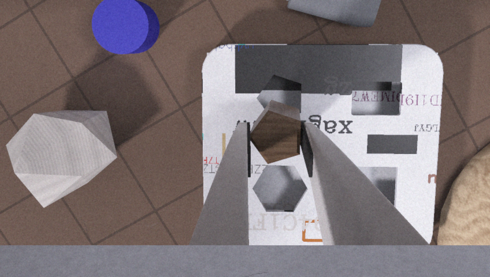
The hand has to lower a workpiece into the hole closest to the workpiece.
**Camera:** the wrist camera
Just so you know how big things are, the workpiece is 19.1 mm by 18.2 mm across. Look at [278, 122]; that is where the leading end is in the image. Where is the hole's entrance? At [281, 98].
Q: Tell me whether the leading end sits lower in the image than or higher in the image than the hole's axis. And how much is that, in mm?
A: 10 mm lower

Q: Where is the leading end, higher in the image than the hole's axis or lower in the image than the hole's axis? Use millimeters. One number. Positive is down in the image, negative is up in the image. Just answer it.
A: 10

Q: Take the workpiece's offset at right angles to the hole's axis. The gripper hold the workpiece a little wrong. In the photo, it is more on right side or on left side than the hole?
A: Left side

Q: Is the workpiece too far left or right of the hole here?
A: left

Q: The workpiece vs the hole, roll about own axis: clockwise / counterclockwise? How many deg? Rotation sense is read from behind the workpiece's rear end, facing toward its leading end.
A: 0°

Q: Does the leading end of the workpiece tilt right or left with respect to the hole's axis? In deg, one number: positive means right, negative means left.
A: 2

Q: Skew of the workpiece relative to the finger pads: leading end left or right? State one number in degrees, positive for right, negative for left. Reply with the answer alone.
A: 5
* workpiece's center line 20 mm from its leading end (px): [277, 131]
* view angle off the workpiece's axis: 9°
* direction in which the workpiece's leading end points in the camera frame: [0.08, -0.19, 0.98]

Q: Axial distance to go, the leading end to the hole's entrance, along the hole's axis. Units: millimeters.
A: Unclear from nearly end-on: roughly 0 to 9 mm. A look from the side would settle it.
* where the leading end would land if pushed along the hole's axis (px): [278, 121]
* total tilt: 2°
